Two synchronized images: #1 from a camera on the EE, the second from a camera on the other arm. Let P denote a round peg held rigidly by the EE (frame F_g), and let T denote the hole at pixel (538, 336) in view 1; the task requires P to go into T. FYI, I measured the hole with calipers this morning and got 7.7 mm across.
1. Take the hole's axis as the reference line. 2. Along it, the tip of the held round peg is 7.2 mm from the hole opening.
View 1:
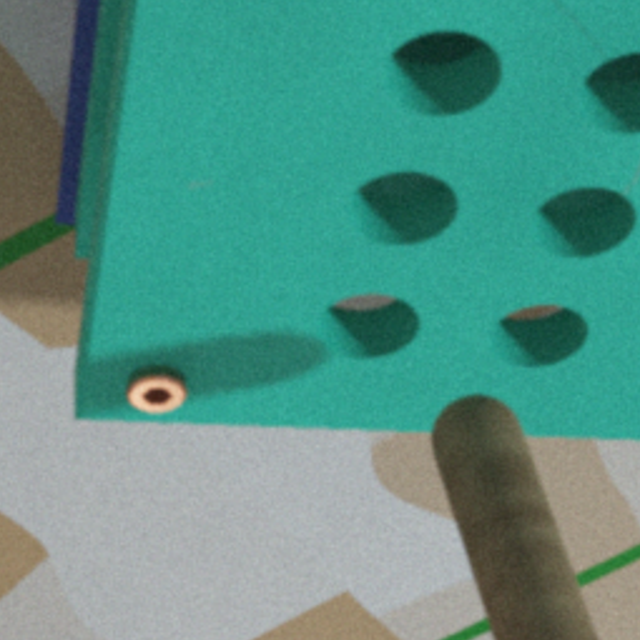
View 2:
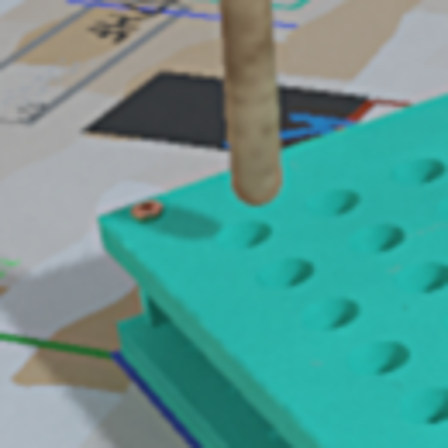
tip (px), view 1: (465, 405)
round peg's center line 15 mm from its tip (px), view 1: (523, 573)
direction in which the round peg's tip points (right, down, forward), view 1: [-0.34, -0.76, 0.56]
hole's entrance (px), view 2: (285, 273)
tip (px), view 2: (257, 202)
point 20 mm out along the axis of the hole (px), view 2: (261, 128)
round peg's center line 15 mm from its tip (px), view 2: (251, 100)
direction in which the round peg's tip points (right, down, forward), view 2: [0.03, 0.93, 0.36]
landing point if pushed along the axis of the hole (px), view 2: (266, 252)
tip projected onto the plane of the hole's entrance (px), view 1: (454, 328)

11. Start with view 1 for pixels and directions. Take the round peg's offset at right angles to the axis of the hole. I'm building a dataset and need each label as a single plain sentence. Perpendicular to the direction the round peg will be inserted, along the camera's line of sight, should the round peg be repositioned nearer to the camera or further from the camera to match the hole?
It should be repositioned further from the camera.

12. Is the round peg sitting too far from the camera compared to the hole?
No

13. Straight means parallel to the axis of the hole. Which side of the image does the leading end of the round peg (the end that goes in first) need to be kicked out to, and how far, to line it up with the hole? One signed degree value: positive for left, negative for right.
-9.1°

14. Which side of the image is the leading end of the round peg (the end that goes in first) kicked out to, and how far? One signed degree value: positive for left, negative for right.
9.1°

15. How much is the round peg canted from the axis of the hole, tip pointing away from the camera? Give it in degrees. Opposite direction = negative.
-0.6

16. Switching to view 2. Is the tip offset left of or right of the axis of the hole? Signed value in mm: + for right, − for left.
-2

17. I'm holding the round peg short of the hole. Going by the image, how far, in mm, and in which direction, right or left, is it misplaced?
2 mm, left
